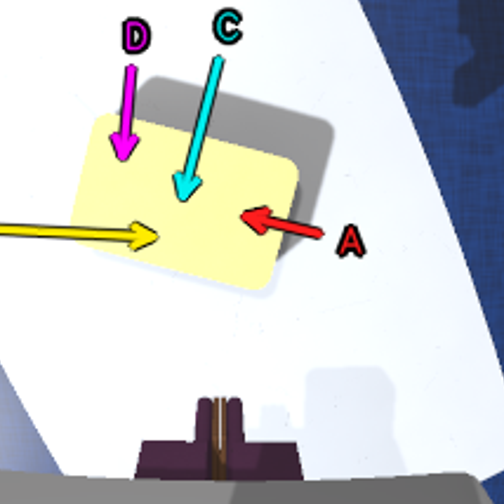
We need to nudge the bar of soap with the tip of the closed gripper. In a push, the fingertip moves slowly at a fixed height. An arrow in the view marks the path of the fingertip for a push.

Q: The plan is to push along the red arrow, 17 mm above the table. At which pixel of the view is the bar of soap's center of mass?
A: [183, 199]

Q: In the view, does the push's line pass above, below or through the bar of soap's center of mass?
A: Through it

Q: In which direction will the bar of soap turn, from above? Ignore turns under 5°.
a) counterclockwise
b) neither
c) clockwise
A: b
